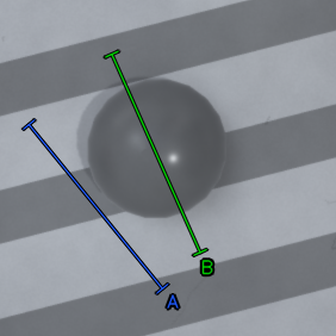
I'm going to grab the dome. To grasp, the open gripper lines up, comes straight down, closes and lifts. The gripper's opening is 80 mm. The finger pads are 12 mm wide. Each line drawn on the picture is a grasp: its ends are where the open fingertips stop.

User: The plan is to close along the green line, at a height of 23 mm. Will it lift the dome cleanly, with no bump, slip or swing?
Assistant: No.
